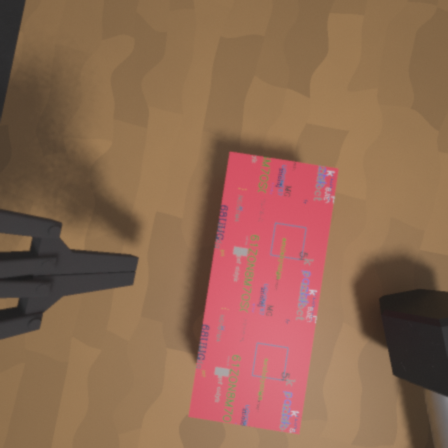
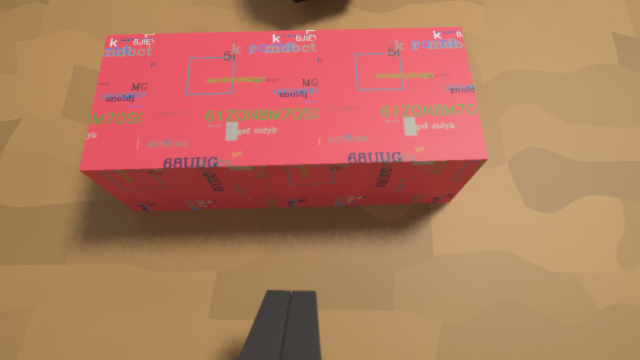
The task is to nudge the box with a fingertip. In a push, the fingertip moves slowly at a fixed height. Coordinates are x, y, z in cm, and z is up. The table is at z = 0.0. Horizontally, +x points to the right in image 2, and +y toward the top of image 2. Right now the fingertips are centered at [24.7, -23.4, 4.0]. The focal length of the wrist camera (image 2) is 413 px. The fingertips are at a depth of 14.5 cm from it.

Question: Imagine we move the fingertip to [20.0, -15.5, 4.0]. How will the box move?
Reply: It slides, and turns clockwise by about 25° (seen from above).

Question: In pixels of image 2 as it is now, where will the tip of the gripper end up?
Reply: [185, 106]

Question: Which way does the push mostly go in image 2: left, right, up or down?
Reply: up

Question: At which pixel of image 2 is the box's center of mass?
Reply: [289, 124]

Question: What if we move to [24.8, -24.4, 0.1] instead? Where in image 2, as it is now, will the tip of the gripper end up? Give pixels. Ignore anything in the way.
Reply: [299, 334]

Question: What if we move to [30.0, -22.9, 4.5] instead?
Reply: [445, 283]

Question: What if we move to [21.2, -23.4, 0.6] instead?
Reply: [214, 310]

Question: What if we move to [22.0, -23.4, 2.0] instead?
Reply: [227, 307]
